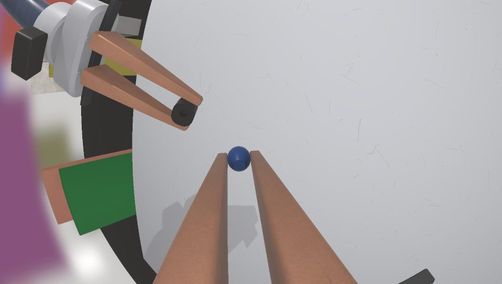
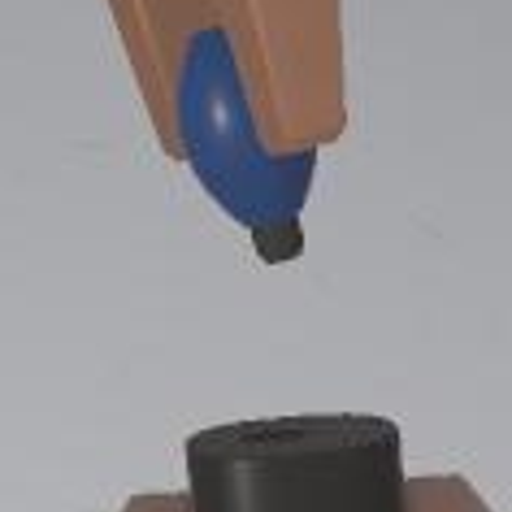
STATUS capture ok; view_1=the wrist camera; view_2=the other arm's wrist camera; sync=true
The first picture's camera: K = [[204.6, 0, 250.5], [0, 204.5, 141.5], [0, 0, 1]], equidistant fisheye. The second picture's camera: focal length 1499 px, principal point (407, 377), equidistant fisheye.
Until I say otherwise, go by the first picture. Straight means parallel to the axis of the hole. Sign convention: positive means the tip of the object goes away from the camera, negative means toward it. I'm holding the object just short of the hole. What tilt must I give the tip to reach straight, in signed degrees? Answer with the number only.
-13

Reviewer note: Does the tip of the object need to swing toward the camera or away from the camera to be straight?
The tip needs to swing 13° toward the camera.

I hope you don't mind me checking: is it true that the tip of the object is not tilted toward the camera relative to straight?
Yes

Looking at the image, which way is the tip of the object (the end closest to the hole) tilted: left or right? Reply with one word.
right

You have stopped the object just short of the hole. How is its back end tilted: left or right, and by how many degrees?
Left, 4°

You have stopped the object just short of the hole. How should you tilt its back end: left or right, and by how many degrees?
Right, 4°

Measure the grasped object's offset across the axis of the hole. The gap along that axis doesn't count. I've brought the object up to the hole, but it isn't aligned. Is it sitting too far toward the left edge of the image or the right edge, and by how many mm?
The right edge, 47 mm

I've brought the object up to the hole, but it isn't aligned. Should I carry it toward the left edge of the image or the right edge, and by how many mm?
The left edge, 47 mm

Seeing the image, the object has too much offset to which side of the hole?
The right

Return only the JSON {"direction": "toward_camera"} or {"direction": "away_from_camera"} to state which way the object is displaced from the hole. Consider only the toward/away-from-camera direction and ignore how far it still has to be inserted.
{"direction": "away_from_camera"}

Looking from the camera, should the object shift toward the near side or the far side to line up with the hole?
Near side
